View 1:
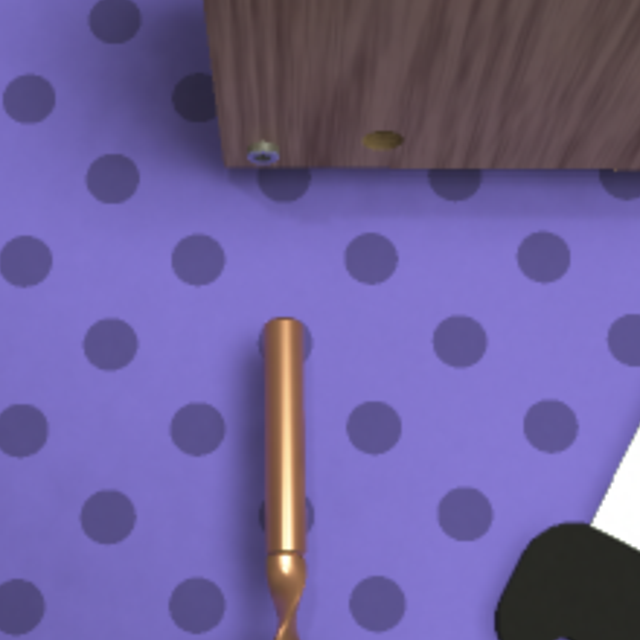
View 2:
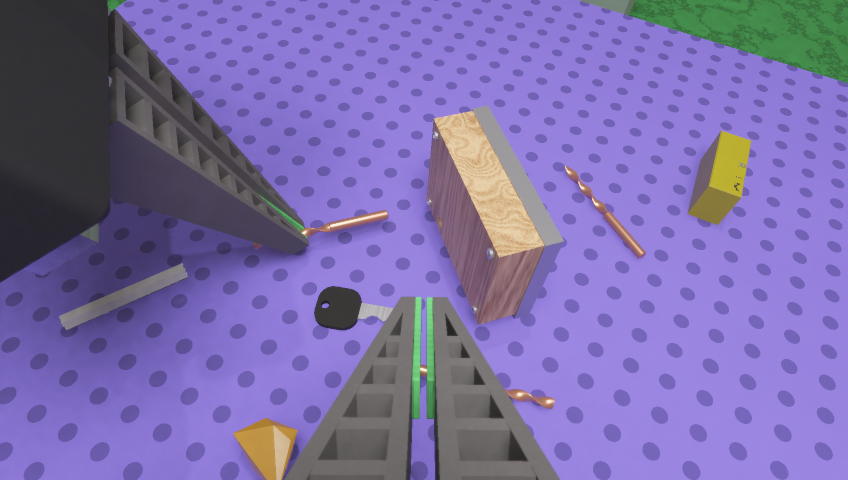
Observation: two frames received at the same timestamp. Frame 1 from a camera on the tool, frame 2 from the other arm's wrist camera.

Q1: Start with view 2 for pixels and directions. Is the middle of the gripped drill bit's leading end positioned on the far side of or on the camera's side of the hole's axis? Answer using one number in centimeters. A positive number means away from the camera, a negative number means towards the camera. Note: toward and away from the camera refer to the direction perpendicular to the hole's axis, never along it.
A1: +0.77
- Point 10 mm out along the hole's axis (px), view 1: (383, 213)
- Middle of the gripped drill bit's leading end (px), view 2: (387, 214)
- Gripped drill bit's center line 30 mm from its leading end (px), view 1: (286, 554)
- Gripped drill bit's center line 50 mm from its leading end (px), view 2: (290, 236)
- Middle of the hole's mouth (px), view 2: (440, 222)
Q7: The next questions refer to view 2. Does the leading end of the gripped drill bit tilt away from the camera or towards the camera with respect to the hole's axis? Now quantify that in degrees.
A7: Away, 2°
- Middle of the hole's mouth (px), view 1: (382, 140)
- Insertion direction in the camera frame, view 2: [0.95, -0.23, 0.21]
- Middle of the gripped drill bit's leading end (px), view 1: (283, 322)
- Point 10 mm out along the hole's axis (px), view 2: (421, 226)
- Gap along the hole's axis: 2.45 cm
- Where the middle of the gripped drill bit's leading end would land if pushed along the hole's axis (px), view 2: (432, 203)
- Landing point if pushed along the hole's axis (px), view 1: (284, 142)
